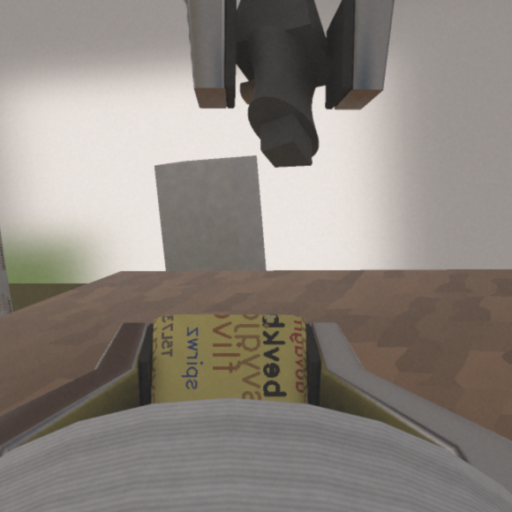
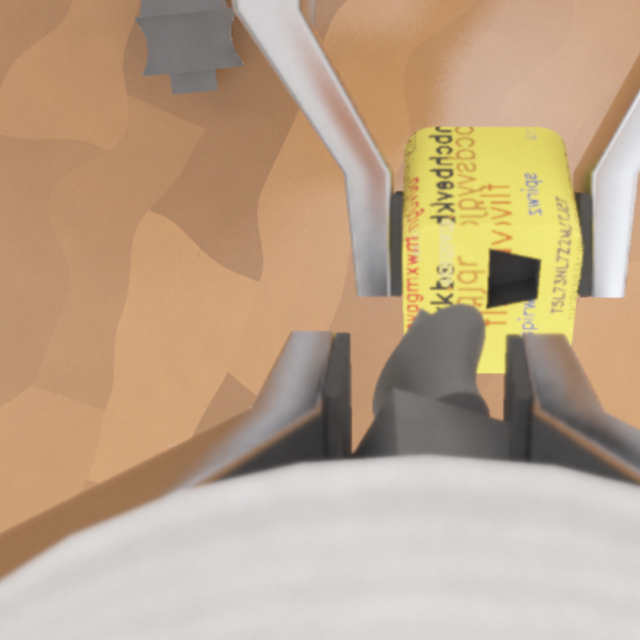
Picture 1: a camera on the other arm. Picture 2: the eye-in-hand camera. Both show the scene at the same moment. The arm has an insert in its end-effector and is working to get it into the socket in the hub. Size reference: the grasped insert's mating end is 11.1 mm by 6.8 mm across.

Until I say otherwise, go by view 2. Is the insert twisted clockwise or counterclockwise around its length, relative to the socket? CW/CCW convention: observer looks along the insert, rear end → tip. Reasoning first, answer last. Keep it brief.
Across its tip, its midline runs from (404, 334) to (450, 349)
Matched to the socket, that would run from (402, 342) to (453, 342)
So it's rolled about 23° clockwise
So: Clockwise
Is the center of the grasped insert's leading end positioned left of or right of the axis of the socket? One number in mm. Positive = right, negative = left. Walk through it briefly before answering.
Tip at (427, 342), socket at (513, 279)
Gap along the axis ≈ 28.2 mm
Pushed straight in, it lands at (426, 205)
Its miss has a component of 82.8 px left
Scale that way ≈ 6.64 px/mm
Offset = 82.8 / 6.64 = 12.5 mm
So: -12.5
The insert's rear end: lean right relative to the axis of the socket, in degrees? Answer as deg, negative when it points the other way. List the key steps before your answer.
Tip at (427, 342)
10 mm back along its center line: (427, 401)
If it were straight, that would be at (428, 401)
The difference has a component of 0.9 px left
At about 8.26 px/mm, that's 0.9 / 8.26 = 0.1 mm
Its rear end leans asin(0.1 / 10) = 1° that way, so its tip points right
So: -1
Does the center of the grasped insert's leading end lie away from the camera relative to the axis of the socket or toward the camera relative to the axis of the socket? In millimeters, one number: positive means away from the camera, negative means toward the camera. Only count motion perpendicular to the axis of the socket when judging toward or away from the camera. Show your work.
View 2: tip at (427, 342), socket at (513, 279)
View 1: tip at (285, 156), socket at (210, 327)
Let g be the gap along the axis, d the offset away from view 2's camera, and s the offset to the right in view 2
s ≈ -12.5 mm
In view 2 it looks 7.0 mm out along the axis: 0.67 g + 0.74 d + 0.04 s = 7.0
In view 1 it looks 30.7 mm out along the axis: 0.98 g - 0.21 d + 0.01 s = 30.7
Solving: g = 28.2 mm, d = -15.4 mm
So: -15.4
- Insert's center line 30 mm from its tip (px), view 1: (283, 16)
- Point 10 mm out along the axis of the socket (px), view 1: (211, 276)
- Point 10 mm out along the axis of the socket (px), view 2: (517, 324)
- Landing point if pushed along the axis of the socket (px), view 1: (289, 309)
